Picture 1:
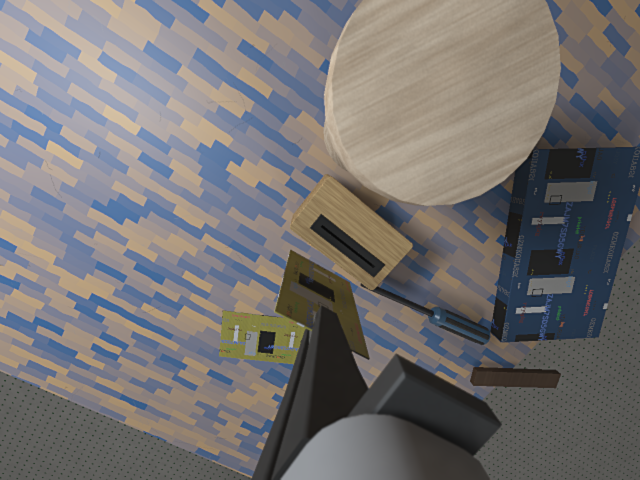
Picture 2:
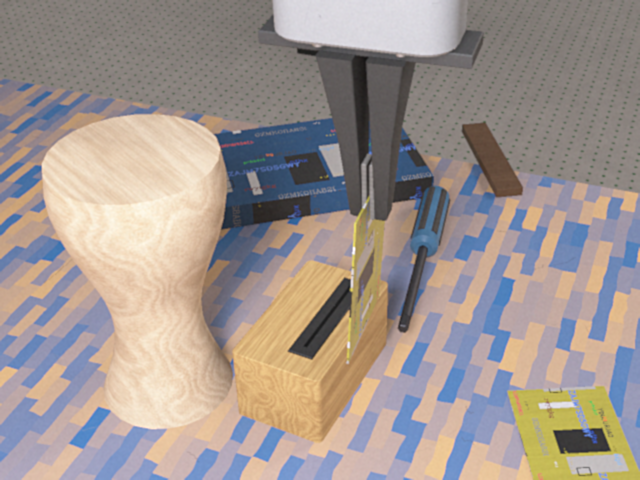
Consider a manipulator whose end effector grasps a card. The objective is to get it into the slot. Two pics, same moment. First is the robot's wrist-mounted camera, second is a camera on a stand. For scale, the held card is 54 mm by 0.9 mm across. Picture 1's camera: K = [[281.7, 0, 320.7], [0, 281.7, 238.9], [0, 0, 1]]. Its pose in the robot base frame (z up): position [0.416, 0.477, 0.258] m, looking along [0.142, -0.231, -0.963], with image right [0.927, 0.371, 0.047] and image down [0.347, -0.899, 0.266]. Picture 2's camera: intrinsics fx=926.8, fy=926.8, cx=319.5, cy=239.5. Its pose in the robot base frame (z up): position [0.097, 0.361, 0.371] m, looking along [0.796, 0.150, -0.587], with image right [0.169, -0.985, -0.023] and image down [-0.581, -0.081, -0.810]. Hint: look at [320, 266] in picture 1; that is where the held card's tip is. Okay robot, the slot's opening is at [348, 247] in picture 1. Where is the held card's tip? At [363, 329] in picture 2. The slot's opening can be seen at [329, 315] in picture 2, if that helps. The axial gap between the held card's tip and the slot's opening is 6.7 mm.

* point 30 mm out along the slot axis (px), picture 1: [354, 259]
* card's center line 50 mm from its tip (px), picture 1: [321, 299]
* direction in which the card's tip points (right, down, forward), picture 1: [-0.02, -0.30, 0.95]
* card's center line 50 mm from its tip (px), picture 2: [368, 252]
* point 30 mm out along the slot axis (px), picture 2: [328, 271]
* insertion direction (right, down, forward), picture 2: [0.02, 0.81, 0.59]
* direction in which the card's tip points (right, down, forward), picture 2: [-0.02, 0.80, 0.60]
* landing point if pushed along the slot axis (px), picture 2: [363, 338]
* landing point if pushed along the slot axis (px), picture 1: [320, 263]
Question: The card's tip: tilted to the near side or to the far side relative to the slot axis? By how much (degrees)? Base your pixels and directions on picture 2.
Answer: far side, 1°
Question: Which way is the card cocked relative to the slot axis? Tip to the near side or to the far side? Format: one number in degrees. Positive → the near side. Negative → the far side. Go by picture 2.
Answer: -1
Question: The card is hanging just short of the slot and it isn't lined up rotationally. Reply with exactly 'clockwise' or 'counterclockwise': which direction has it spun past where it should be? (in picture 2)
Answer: counterclockwise
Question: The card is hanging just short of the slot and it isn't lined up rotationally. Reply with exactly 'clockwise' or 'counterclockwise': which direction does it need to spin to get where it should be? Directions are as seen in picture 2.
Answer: clockwise
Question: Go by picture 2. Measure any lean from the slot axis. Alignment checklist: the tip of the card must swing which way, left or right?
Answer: right
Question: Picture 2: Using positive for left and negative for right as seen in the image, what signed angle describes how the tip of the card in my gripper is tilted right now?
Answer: 3°
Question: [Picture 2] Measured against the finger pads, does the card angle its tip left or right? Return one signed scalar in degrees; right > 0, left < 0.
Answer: -3
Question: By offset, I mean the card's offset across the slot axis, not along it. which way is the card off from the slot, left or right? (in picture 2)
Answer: right
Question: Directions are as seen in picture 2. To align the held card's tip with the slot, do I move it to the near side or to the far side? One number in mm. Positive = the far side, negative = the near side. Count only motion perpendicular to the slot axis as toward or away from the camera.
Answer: 18.9
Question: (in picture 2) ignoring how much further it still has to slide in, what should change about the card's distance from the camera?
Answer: make it farther
